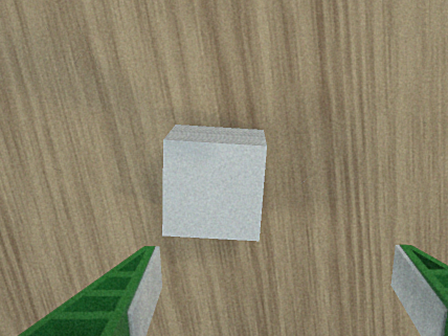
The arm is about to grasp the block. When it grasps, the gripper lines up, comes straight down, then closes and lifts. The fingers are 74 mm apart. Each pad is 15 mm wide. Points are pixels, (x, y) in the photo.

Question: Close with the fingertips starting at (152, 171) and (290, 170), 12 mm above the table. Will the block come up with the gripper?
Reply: Yes.
